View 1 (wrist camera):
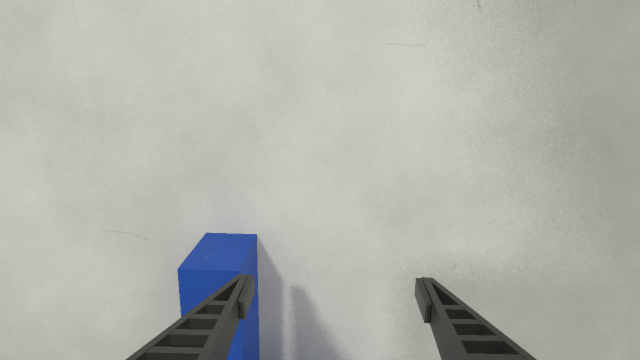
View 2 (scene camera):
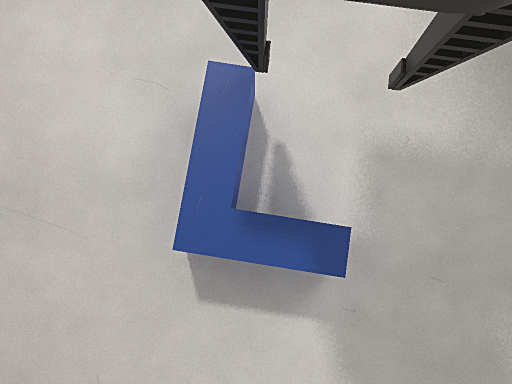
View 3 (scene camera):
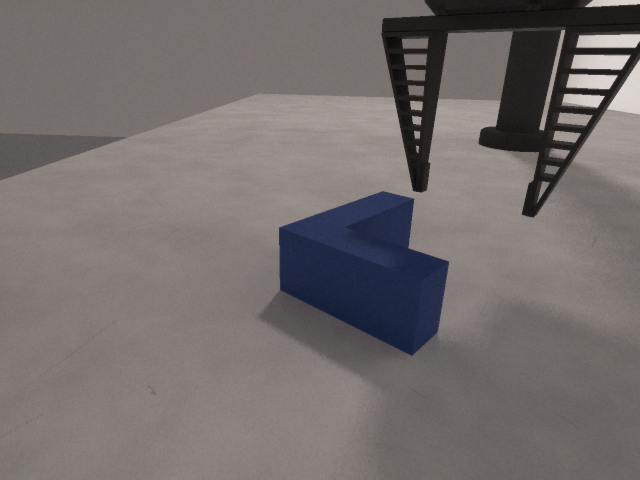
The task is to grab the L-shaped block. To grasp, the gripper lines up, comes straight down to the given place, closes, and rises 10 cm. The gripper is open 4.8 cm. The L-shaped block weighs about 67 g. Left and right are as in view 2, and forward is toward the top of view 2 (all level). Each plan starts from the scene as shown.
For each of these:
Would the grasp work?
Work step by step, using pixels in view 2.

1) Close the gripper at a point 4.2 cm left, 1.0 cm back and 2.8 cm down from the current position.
Open fingertips: (177, 114) and (279, 128)
Their height above the table: 0.7 cm
Way in: clear.
The fingers overlap it by 2.3 cm from their tips.
Width at the pads: 1.9 cm
Once gripped, the pads press on it head-on.
Weight: about 67 g
Center of mass: (242, 193), 3.6 cm horizontally from the middle of where it's gripped
The pads can hold that.
Answer: Yes.

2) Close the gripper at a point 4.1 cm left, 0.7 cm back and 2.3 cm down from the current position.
Open fingertips: (177, 105) and (282, 119)
Their height above the table: 1.2 cm
Way in: clear.
The fingers overlap it by 1.8 cm from their tips.
Width at the pads: 1.9 cm
Once gripped, the pads press on it head-on.
Weight: about 67 g
Center of mass: (242, 193), 3.8 cm horizontally from the middle of where it's gripped
The pads can hold that.
Answer: Yes.

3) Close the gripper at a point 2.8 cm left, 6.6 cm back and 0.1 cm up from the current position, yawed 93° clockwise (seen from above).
Open fingertips: (247, 307) and (271, 179)
Their height above the table: 3.6 cm
Way in: clear.
Between the pads: nothing. They close 0.6 cm short of it.
Answer: No.

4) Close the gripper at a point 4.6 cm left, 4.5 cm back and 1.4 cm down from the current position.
Open fingertips: (158, 183) and (271, 198)
Their height above the table: 2.1 cm
Way in: clear.
The fingers overlap it by 0.9 cm from their tips.
Width at the pads: 1.9 cm
Once gripped, the pads press on it head-on.
Weight: about 67 g
Center of mass: (242, 193), 1.3 cm horizontally from the middle of where it's gripped
The pads can hold that.
Answer: Yes.

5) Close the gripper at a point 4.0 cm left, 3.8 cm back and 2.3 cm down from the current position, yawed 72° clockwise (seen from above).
Open fingertips: (222, 126) and (240, 231)
Their height above the table: 1.3 cm
Way in: a finger hits the L-shaped block at (246, 231).
Answer: No.
